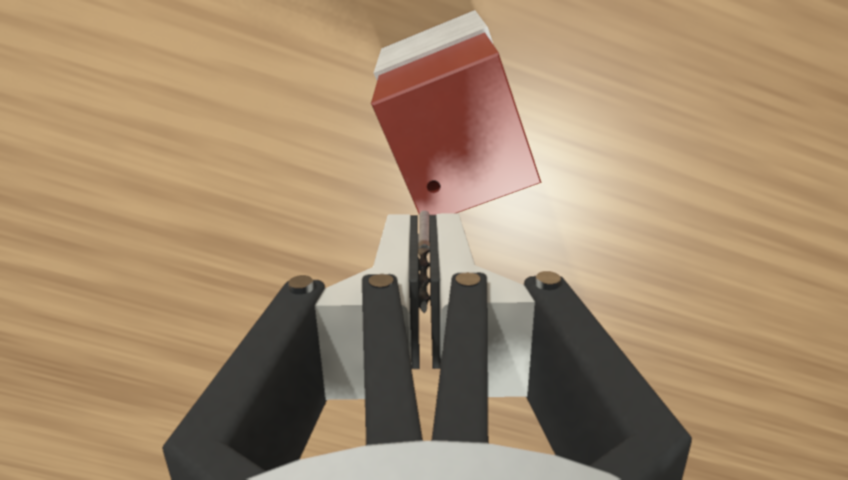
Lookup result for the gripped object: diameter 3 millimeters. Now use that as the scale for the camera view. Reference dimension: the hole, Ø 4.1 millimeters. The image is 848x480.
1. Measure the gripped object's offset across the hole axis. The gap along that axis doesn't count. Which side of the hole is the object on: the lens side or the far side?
the far side
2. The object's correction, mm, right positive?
3 mm
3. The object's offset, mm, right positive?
-3 mm
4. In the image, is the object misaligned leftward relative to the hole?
Yes
